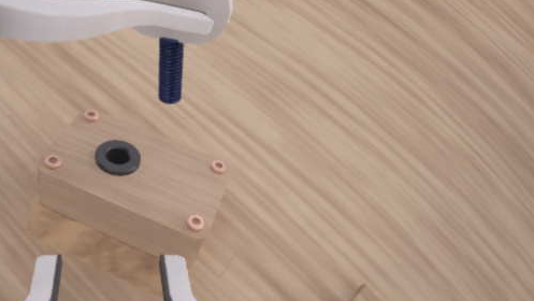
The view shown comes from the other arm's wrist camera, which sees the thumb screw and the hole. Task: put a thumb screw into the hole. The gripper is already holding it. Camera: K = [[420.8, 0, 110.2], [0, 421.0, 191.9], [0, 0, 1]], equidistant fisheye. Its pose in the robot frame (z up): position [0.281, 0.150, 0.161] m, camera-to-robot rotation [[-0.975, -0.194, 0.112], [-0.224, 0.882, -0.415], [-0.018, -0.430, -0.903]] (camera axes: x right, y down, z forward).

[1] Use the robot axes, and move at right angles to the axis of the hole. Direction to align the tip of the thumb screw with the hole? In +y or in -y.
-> +y
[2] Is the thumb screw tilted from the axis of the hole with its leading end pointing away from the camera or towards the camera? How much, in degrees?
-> 2.1 degrees towards
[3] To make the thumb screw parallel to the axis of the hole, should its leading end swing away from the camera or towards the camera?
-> Away
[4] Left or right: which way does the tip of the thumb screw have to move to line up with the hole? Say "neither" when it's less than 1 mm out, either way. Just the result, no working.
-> Left
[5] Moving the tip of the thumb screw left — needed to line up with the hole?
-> Yes
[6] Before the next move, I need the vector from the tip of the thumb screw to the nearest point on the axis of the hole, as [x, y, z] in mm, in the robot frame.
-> [13.4, 6.0, 2.6]
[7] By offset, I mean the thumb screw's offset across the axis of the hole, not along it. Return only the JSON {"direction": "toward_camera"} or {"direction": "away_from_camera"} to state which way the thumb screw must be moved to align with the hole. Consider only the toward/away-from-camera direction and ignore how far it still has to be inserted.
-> {"direction": "toward_camera"}
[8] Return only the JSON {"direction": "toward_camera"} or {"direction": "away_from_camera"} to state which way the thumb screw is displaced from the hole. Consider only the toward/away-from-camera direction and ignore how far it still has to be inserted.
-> {"direction": "away_from_camera"}
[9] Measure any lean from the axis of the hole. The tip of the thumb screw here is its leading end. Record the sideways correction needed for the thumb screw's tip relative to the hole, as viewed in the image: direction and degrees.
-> Left, 9.5°
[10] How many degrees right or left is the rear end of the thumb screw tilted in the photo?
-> 9.5° left.
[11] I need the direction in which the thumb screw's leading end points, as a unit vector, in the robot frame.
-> [-0.10, 0.30, -0.95]
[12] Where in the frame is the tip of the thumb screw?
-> (169, 98)
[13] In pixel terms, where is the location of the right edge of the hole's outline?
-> (129, 157)
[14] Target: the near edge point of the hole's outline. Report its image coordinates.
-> (116, 163)
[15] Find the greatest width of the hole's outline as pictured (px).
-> 23
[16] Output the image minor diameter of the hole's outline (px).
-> 16
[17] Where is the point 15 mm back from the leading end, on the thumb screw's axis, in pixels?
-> (171, 59)
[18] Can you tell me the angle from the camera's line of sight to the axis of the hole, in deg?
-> 45.6
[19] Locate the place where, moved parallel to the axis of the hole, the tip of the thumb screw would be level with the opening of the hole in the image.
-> (156, 151)
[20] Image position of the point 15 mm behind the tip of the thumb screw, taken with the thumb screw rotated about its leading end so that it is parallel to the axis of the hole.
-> (178, 61)
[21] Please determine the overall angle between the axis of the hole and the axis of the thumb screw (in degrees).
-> 9.7
